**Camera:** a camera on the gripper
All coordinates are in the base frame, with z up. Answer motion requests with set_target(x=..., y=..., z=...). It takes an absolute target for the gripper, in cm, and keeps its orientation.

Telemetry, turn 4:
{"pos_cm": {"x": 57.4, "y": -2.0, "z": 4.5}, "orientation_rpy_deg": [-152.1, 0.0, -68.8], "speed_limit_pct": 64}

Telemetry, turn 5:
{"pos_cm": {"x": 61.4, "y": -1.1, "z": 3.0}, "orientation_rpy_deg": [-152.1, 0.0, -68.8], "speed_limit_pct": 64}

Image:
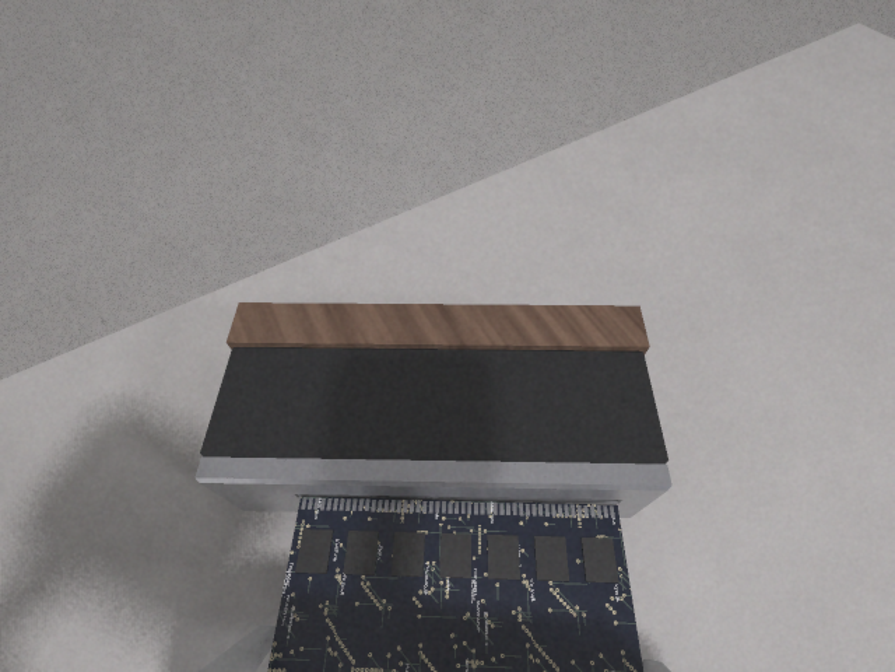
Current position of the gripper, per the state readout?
{"x": 61.4, "y": -1.1, "z": 3.0}
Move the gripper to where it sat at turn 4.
set_target(x=57.4, y=-2.0, z=4.5)
